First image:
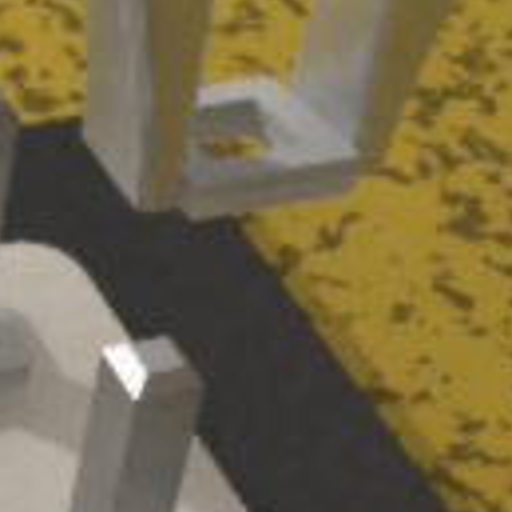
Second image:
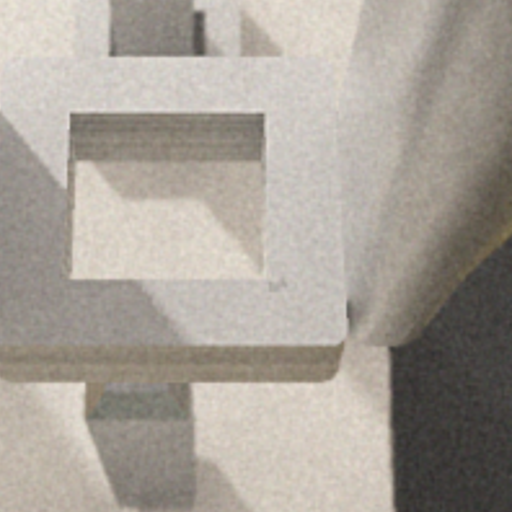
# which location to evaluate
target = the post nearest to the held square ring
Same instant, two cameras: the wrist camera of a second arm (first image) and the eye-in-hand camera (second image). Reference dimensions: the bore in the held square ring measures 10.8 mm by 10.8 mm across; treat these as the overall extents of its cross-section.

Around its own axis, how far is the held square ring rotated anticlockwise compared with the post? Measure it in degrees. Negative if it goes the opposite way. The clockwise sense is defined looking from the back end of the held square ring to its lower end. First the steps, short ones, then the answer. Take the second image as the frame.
Across its lower end, its midline runs from (4, 239) to (331, 239)
Matched to the post, that would run from (4, 239) to (331, 239)
So it's rolled about 0°
Answer: 0
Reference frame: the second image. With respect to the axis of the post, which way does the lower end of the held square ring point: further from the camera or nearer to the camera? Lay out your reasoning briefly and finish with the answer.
Lower end at (168, 239)
10 mm back along its center line: (164, 122)
If it were straight, that would be at (161, 157)
The difference has a component of 36.4 px further from the camera
At about 18.87 px/mm, that's 36.4 / 18.87 = 1.9 mm
Its back end leans asin(1.9 / 10) = 11° that way, so its lower end points nearer to the camera
Answer: nearer
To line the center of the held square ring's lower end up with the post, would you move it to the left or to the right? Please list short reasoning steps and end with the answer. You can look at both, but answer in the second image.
Lower end at (168, 239), post at (136, 362)
Gap along the axis ≈ 24.9 mm
Pushed straight on, it lands at (179, 368)
Its miss has a component of 41.8 px to the right
Scale that way ≈ 13.1 px/mm
Offset = 41.8 / 13.1 = 3.2 mm
Answer: left
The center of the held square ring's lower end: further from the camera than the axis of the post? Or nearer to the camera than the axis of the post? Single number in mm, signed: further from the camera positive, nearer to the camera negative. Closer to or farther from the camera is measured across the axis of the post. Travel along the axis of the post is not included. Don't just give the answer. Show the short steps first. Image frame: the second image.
The second image: lower end at (168, 239), post at (136, 362)
The first image: lower end at (229, 166), post at (156, 355)
Let g be the gap along the axis, d the offset away from the second image's camera, and s the offset to the right in the second image
s ≈ 3.2 mm
In the second image it looks 6.5 mm out along the axis: 0.3 g + 0.95 d - 0.05 s = 6.5
In the first image it looks 19.9 mm out along the axis: 0.76 g + 0.48 d + 0.44 s = 19.9
Solving: g = 24.9 mm, d = -0.8 mm
Answer: -0.8
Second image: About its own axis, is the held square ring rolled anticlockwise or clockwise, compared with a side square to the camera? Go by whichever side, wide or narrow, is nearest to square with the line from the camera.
clockwise
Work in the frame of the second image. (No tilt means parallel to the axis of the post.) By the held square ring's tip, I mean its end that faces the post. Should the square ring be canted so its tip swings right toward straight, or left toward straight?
Right
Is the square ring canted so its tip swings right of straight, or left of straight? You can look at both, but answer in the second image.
Left
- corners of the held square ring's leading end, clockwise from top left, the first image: (104, 138), (264, 113), (357, 194), (191, 222)
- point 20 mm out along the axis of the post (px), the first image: (189, 206)
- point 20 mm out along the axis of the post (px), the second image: (116, 263)
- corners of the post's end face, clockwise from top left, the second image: (105, 333), (166, 333), (166, 391), (105, 391)
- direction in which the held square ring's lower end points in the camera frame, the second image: [0.00, 0.38, 0.93]
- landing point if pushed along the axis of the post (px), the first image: (186, 352)
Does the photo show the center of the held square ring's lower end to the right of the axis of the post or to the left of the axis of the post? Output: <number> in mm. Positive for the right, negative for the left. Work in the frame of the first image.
+3.0
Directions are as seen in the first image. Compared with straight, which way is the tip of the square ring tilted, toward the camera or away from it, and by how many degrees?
Toward the camera, 10°
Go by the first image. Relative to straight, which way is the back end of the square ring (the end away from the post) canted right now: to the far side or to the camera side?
Far side
